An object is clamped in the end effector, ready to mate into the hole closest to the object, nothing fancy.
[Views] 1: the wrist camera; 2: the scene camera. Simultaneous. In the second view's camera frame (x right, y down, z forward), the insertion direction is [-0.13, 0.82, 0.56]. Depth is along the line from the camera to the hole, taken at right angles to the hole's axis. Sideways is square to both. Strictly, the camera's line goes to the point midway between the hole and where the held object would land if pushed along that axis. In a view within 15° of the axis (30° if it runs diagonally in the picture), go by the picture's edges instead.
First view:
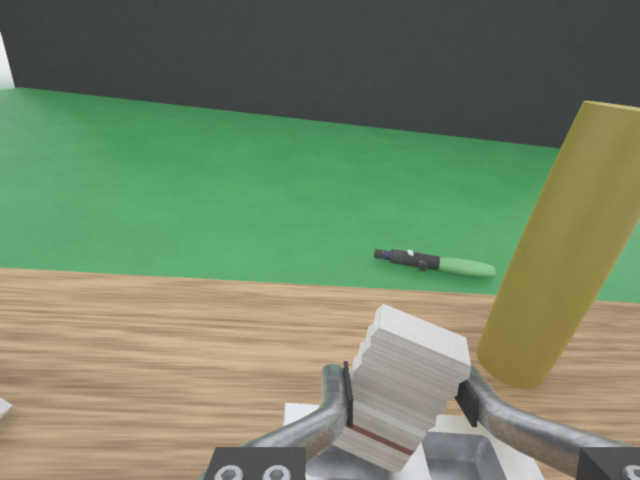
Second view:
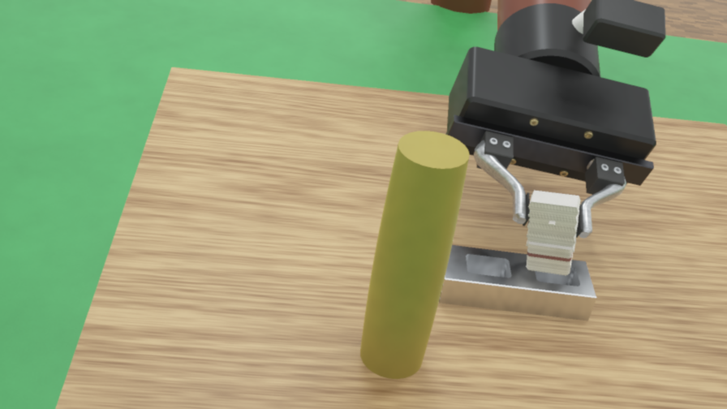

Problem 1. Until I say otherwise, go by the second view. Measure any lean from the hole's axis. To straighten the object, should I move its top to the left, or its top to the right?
Top to the right
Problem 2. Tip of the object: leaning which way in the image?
Right
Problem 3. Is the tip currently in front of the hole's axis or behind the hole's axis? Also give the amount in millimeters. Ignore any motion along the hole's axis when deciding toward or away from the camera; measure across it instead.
In front, 2.8 mm
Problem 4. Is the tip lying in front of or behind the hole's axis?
In front
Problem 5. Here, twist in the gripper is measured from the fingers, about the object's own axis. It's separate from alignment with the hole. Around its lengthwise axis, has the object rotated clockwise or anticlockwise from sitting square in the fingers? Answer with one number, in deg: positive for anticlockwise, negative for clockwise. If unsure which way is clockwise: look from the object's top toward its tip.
-15
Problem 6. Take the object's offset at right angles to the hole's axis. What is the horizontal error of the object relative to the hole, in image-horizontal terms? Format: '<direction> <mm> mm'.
left 5.8 mm
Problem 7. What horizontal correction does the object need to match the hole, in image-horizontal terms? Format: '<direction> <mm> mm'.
right 5.8 mm
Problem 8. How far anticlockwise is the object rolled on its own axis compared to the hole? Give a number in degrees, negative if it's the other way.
-15
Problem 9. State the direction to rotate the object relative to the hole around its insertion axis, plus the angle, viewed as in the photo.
counterclockwise, 15°
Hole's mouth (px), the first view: [343, 449]
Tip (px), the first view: [365, 436]
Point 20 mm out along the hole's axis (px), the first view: [352, 410]
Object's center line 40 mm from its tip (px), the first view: [415, 349]
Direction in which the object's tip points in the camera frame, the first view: [-0.29, 0.85, 0.44]
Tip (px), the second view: [549, 264]
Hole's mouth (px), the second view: [556, 274]
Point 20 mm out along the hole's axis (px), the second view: [565, 247]
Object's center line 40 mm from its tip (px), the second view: [554, 207]
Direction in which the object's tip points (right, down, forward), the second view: [0.05, 0.82, 0.56]
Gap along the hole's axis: 7.1 mm
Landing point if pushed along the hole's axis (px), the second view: [546, 273]
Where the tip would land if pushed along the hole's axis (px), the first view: [362, 449]
